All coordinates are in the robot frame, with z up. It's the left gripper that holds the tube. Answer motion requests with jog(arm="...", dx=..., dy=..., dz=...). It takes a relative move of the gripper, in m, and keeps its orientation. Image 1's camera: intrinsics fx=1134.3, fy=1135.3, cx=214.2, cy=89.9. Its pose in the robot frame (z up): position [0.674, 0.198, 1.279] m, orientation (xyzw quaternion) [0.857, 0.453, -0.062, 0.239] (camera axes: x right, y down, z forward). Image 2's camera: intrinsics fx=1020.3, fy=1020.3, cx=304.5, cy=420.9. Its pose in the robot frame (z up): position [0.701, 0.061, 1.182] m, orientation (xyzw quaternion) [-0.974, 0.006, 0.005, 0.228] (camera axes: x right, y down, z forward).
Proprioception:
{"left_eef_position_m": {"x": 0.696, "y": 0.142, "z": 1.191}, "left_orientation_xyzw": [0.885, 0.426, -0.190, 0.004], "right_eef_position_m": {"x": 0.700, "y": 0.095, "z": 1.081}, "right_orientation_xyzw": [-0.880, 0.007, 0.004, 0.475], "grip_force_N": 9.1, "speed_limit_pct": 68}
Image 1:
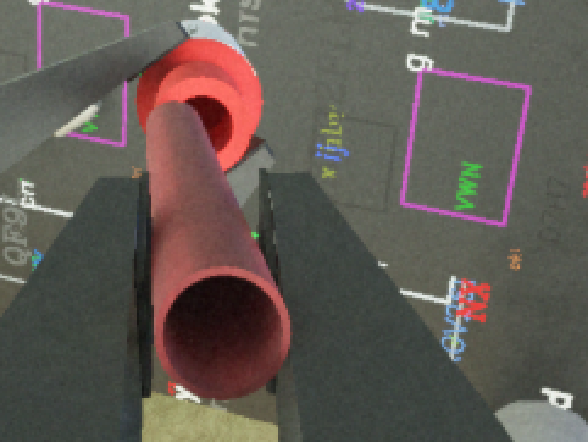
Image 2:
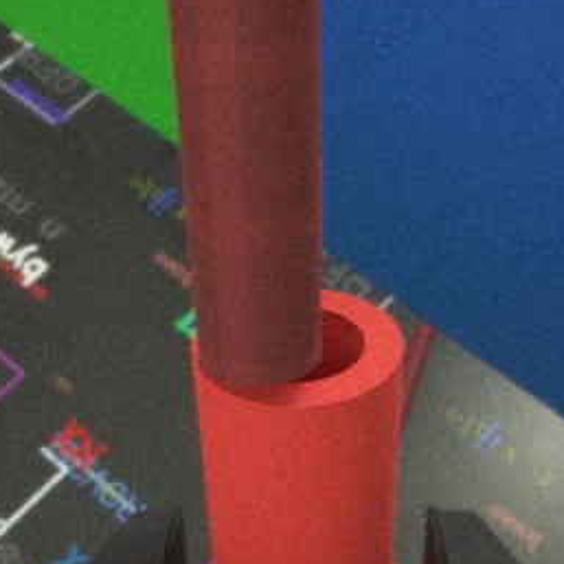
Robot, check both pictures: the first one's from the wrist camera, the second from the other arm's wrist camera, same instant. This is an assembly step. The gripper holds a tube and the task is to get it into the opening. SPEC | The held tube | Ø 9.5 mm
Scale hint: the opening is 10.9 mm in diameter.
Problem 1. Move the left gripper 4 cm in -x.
jog(arm="left", dx=-0.040, dy=0.000, dz=0.000)
